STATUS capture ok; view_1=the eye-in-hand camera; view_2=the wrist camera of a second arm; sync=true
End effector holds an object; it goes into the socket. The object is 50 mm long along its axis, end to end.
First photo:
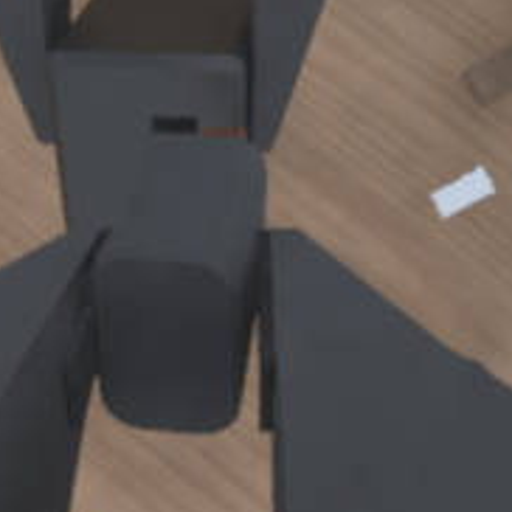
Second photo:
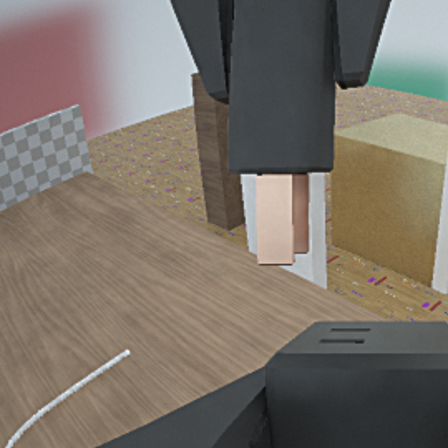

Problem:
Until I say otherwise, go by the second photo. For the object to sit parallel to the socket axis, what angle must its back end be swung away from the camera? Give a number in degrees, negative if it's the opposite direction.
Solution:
8
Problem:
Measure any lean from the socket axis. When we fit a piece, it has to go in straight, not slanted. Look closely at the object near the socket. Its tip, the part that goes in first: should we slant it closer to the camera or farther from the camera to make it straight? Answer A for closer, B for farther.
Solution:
A
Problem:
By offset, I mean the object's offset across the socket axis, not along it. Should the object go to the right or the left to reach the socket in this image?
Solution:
The right
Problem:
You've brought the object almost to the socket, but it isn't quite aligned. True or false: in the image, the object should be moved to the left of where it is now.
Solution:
False
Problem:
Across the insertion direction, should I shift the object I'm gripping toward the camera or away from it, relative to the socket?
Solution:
I should shift it away from the camera.
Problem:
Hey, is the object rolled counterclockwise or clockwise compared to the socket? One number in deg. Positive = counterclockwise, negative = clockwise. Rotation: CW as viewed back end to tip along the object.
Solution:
1
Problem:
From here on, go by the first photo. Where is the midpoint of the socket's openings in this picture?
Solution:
[175, 157]
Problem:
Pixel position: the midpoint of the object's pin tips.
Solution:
[224, 169]
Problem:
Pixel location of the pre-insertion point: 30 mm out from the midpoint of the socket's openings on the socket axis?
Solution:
[147, 257]
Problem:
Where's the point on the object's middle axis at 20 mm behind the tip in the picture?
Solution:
[205, 226]
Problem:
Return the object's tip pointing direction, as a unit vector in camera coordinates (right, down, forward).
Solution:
[0.10, -0.37, 0.92]
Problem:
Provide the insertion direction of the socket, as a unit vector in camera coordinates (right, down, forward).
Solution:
[0.07, -0.50, 0.86]
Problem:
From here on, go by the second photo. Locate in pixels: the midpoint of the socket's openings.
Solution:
[346, 335]
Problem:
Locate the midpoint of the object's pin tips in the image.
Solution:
[285, 259]
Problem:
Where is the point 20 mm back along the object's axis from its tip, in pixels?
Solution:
[284, 150]
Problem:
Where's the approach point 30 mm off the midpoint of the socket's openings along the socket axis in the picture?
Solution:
[345, 183]
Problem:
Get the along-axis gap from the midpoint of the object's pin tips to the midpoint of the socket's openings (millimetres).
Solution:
15.5
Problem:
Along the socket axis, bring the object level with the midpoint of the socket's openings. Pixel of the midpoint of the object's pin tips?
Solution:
[287, 341]
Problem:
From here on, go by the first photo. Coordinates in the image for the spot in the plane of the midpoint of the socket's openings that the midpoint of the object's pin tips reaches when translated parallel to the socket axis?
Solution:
[232, 123]
